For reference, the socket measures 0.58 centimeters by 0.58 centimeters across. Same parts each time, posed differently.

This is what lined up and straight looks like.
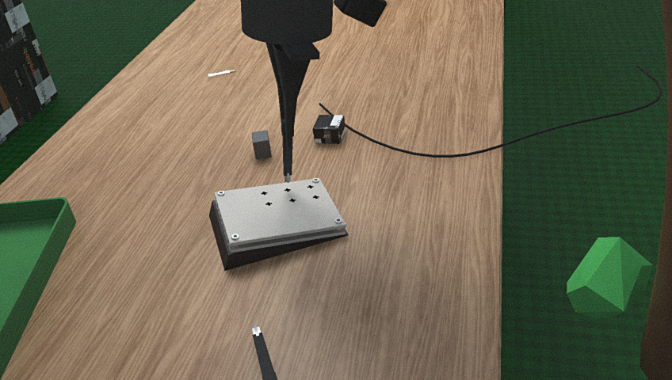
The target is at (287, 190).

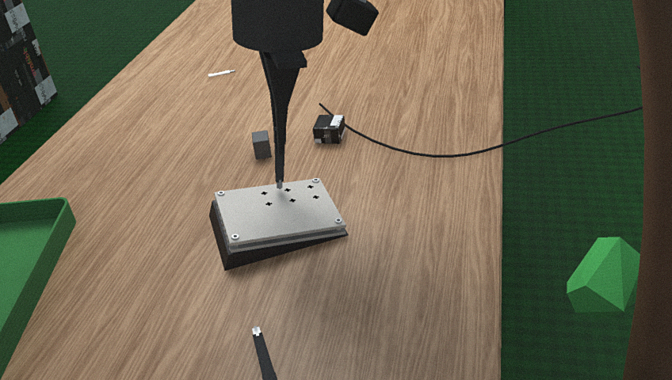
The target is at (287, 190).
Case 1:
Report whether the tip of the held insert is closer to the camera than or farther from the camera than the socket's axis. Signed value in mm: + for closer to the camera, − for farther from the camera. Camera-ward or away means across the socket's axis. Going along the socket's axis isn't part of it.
2

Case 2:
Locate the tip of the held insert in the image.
(279, 187)

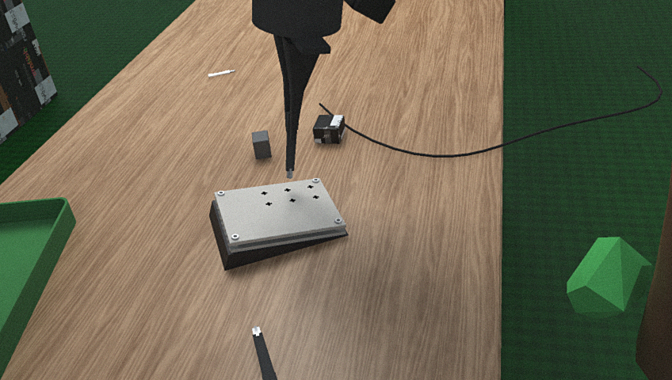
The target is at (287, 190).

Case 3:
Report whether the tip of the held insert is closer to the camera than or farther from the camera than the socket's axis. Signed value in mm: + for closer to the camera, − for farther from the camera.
-1

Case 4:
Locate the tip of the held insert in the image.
(289, 177)

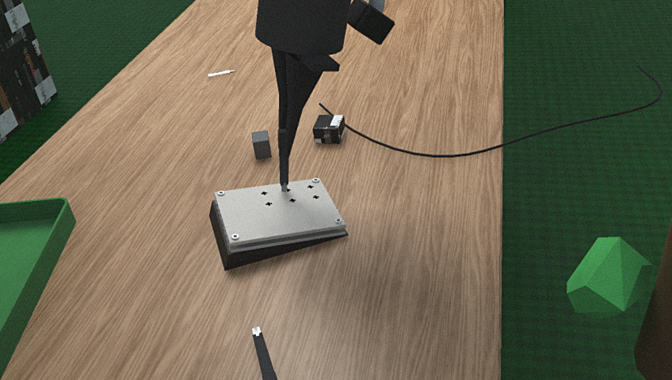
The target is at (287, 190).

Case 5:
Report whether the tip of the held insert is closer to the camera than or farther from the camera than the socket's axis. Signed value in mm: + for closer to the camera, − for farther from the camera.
2

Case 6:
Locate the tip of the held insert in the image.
(284, 190)

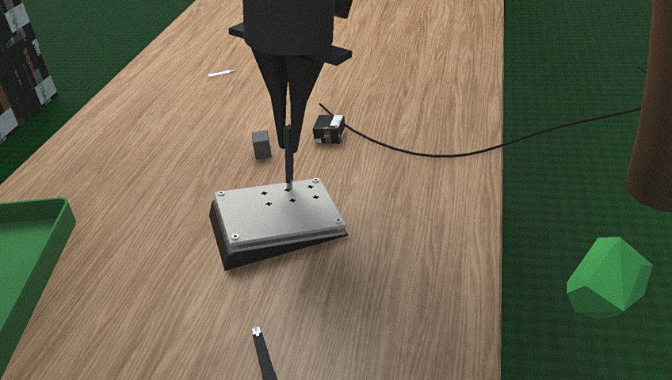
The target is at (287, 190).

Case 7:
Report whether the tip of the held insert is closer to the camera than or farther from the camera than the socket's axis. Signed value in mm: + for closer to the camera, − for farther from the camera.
-2

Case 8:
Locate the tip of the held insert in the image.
(289, 188)

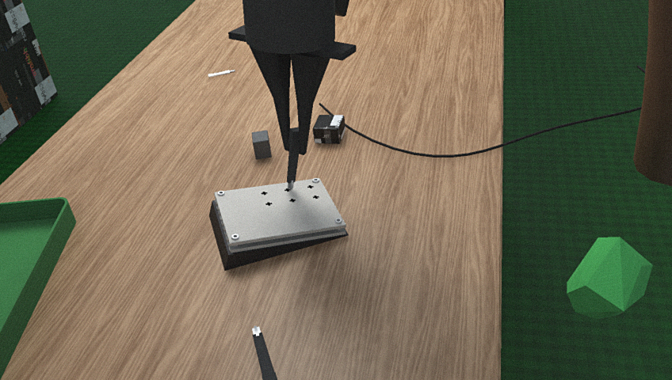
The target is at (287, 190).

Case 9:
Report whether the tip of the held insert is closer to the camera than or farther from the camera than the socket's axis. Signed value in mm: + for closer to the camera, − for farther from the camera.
1

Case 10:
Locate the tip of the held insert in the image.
(290, 188)

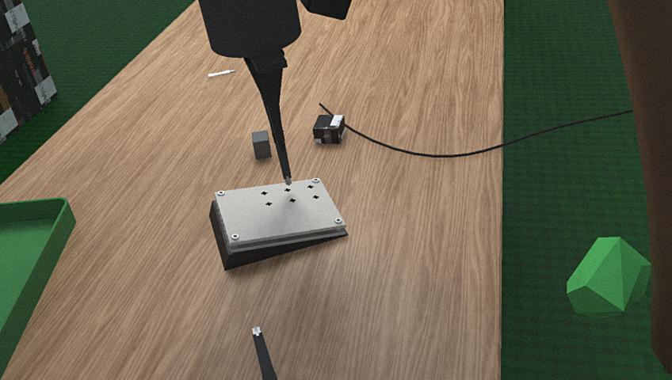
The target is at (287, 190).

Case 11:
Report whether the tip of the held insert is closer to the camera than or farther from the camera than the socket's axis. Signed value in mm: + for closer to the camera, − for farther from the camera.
5

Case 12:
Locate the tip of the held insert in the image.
(288, 183)

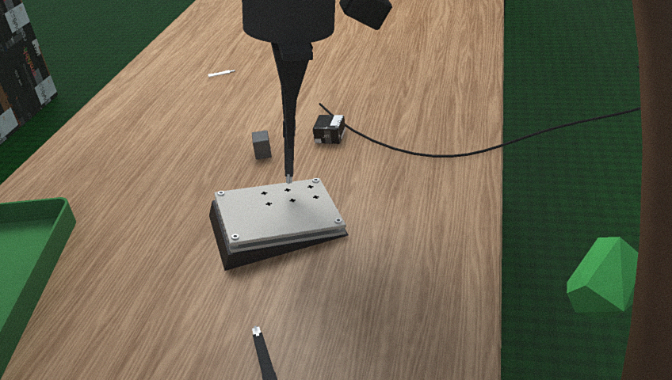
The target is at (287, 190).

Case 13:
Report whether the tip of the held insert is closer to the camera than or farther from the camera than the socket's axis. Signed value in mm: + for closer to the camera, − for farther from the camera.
7

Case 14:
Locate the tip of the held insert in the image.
(289, 182)
